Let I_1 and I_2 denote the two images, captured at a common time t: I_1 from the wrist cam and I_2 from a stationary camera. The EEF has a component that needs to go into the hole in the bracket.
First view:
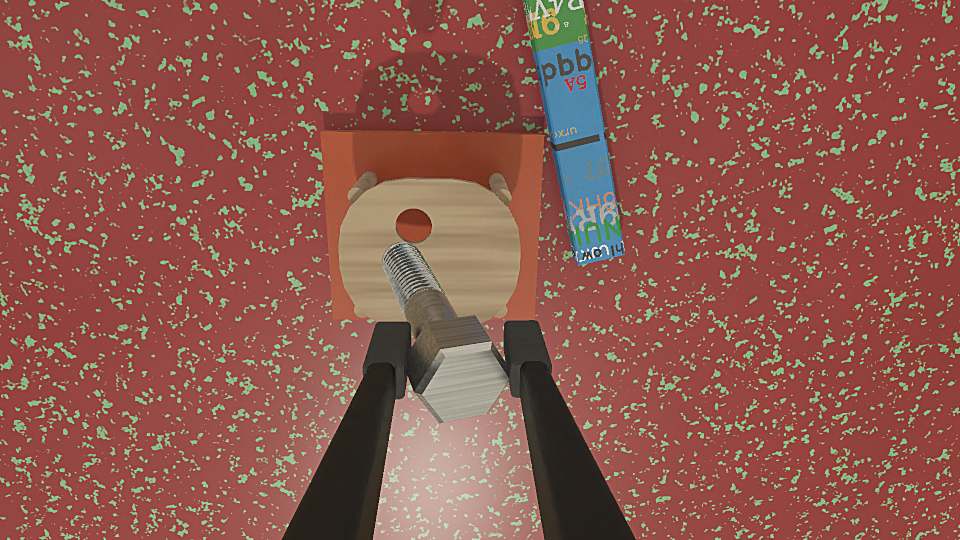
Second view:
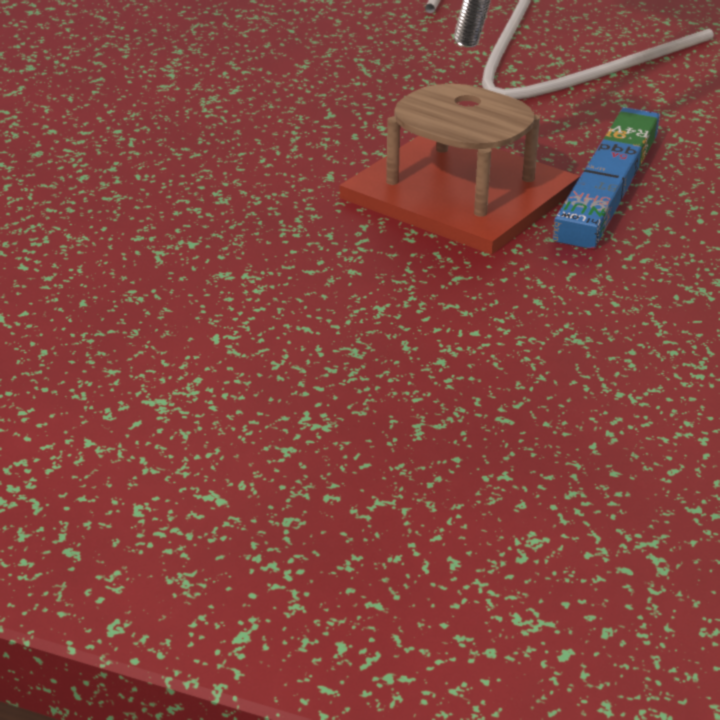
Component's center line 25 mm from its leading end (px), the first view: [426, 309]
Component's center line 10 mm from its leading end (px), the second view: [471, 19]
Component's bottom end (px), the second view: [466, 39]
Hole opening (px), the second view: [467, 100]
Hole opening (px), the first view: [413, 226]
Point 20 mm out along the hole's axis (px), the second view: [470, 52]
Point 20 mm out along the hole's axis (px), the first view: [408, 246]
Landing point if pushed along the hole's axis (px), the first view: [409, 231]
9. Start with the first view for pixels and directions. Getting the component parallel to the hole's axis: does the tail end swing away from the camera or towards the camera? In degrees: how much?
3 degrees towards
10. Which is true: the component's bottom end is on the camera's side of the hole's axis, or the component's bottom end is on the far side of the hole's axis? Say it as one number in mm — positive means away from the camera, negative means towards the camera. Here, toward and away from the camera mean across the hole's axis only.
1.9
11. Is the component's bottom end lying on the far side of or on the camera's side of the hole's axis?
Far side
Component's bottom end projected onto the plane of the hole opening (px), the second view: [462, 101]
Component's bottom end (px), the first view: [401, 259]
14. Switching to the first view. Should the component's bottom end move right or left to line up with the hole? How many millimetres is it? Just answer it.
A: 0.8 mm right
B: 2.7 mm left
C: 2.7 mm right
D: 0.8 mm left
A
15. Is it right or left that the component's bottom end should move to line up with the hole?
Right
